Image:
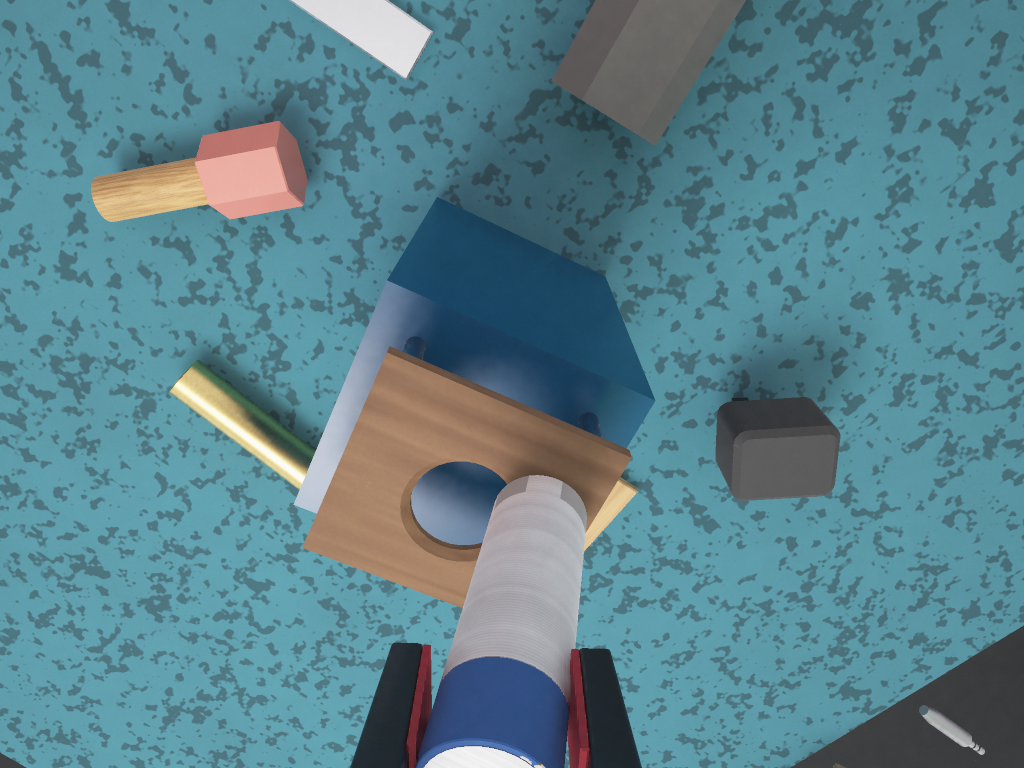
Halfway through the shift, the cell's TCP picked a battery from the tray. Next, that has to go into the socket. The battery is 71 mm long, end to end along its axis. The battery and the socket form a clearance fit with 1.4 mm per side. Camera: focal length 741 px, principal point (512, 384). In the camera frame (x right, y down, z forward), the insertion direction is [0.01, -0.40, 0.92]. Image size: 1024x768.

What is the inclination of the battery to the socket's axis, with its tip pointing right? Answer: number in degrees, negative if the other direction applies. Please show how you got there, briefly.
Tip at (539, 515)
50 mm back along its center line: (506, 685)
If it were straight, that would be at (548, 688)
The difference has a component of 41.3 px left
At about 6.16 px/mm, that's 41.3 / 6.16 = 6.7 mm
Its rear end leans asin(6.7 / 50) = 8° that way, so its tip points right
=> +8
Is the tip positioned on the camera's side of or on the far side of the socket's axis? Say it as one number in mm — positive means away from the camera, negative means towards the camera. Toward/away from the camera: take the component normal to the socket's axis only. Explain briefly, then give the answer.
Tip at (539, 515), socket at (461, 511)
Gap along the axis ≈ 1.4 mm
Pushed straight in, it lands at (539, 511)
Its miss has a component of 2.7 px towards the camera
Scale that way ≈ 3.76 px/mm
Offset = 2.7 / 3.76 = 0.7 mm
=> -0.7
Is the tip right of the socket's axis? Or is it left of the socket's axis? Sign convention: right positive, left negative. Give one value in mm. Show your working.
Tip at (539, 515), socket at (461, 511)
Gap along the axis ≈ 1.4 mm
Pushed straight in, it lands at (539, 511)
Its miss has a component of 78.2 px right
Scale that way ≈ 4.43 px/mm
Offset = 78.2 / 4.43 = 17.7 mm
=> +17.7
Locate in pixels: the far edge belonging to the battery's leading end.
(537, 553)
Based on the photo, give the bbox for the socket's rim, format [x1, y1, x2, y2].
[409, 465, 514, 554]
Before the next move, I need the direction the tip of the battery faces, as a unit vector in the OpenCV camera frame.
[0.14, -0.39, 0.91]
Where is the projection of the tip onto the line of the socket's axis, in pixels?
(461, 514)
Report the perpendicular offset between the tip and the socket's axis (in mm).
17.7
